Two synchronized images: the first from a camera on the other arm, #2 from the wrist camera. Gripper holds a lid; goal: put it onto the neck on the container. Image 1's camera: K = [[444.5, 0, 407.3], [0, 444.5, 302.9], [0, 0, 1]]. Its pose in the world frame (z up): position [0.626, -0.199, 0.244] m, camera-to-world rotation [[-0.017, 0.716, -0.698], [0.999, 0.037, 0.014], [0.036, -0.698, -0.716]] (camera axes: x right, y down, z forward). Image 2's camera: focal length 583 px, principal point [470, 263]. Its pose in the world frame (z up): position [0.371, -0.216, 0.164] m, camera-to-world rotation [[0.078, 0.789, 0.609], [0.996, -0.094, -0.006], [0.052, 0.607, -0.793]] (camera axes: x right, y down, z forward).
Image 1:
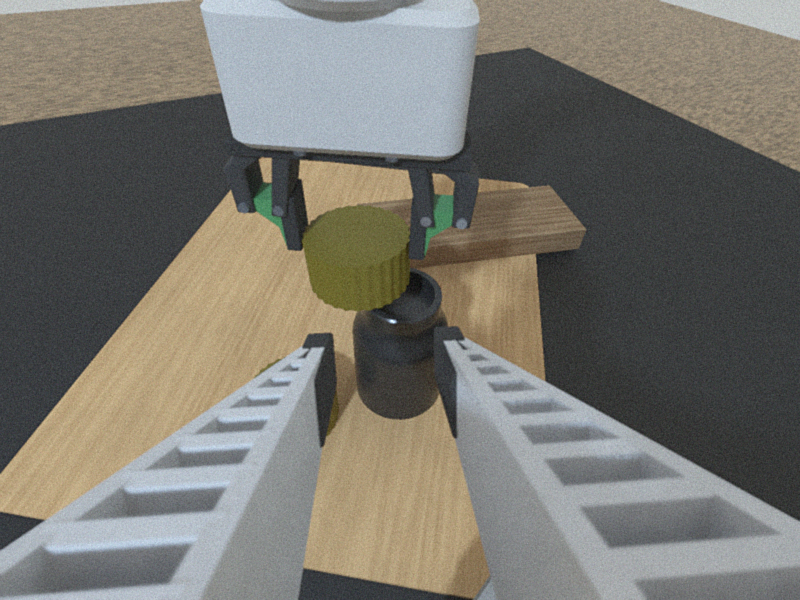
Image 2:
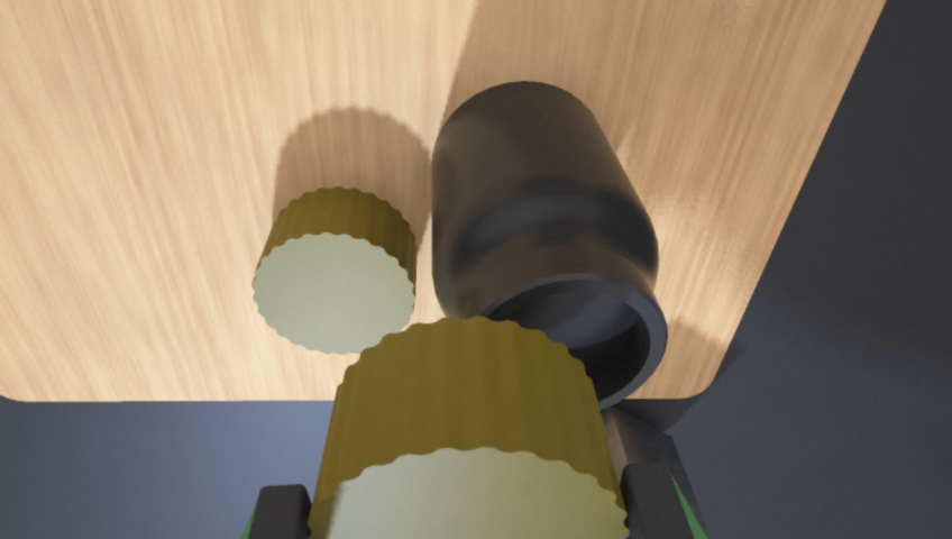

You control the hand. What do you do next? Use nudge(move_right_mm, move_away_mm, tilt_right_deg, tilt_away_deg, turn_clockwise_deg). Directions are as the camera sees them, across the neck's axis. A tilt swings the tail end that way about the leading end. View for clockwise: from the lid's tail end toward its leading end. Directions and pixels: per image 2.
nudge(21.3, 0.2, 1, 2, 0)
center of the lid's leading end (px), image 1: [360, 276]
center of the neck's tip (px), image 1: [402, 292]
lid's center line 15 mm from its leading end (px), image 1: [358, 252]
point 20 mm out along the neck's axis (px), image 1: [403, 263]
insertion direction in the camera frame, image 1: [-0.04, 0.70, 0.72]
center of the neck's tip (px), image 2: [565, 356]
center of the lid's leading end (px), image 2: [465, 414]
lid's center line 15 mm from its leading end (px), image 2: [467, 484]
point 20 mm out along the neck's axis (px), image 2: [586, 439]
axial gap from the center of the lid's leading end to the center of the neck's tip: 11.1 mm
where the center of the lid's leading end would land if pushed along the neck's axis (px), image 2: [463, 370]
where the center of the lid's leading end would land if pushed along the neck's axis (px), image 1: [361, 292]
